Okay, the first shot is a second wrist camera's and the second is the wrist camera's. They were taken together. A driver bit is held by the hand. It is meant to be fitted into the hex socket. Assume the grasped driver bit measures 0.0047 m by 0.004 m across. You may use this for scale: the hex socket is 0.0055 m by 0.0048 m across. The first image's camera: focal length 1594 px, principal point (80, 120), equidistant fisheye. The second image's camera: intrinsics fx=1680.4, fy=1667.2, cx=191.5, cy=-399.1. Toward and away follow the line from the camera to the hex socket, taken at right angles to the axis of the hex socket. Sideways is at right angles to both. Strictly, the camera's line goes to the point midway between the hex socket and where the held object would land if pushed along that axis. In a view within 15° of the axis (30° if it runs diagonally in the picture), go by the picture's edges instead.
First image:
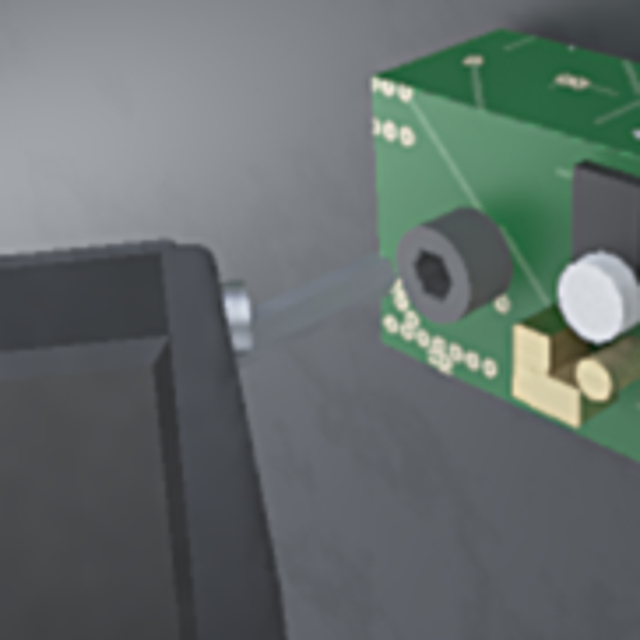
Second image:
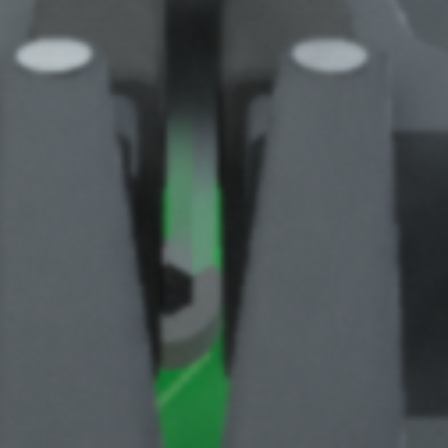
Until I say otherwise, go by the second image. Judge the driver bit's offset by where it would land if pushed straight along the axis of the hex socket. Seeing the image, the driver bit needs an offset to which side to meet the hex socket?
The left

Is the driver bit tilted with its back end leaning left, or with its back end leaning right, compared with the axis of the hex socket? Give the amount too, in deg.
0 degrees

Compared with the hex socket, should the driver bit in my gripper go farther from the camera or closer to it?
It should go closer to the camera.

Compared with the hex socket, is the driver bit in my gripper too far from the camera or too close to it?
It's too far from the camera.
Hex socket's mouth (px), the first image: (431, 275)
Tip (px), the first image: (383, 272)
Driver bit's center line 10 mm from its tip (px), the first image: (309, 308)
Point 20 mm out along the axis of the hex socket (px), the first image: (283, 346)
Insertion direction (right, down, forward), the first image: [0.82, -0.28, 0.50]
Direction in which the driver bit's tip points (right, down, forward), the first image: [0.81, -0.28, 0.51]
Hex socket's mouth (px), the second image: (168, 288)
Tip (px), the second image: (192, 252)
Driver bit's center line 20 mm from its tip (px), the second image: (192, 151)
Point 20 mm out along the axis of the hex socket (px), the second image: (166, 189)
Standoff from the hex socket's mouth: 6.1 mm
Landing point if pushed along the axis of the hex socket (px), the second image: (192, 281)
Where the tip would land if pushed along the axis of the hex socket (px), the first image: (426, 252)
